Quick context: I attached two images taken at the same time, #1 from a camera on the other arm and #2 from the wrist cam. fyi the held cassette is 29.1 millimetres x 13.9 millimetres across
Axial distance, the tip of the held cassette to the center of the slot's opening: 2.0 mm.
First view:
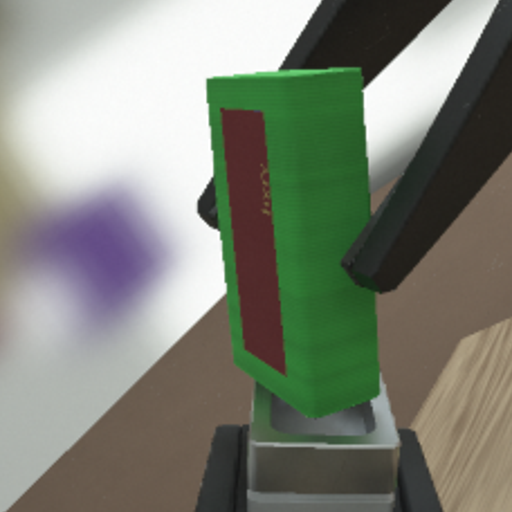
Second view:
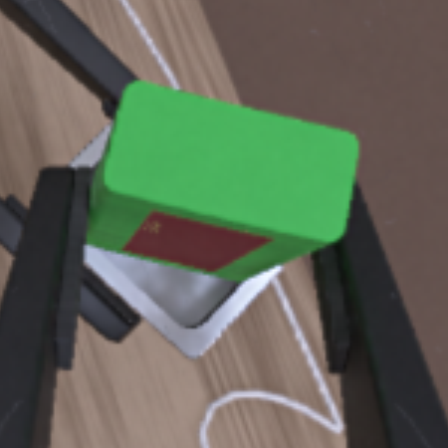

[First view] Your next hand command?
Swing the held cassette's rear end 6.4° right, pivoting on its leading end. Roll it 29.7° clockwise, as seen from its rear end. Shift the held cassette 3.2 mm right. Then push it straight in.
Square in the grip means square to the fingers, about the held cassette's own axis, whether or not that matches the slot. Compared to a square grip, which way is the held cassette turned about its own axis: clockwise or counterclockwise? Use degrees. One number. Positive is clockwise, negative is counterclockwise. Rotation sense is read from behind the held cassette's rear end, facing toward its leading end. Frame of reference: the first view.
11.5
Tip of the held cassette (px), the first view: (302, 378)
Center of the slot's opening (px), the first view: (320, 390)
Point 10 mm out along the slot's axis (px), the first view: (323, 337)
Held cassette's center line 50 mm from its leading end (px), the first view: (278, 85)
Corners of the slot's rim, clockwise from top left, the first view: (273, 354), (360, 356), (378, 435), (269, 433)
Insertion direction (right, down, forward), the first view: [-0.03, 0.98, 0.17]
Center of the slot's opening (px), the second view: (156, 236)
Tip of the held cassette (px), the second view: (173, 224)
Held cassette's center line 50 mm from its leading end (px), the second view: (231, 165)
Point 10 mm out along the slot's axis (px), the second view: (159, 233)
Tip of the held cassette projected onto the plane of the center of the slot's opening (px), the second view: (172, 225)
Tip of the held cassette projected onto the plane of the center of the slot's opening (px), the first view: (302, 389)
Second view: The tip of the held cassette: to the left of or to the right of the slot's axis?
Right
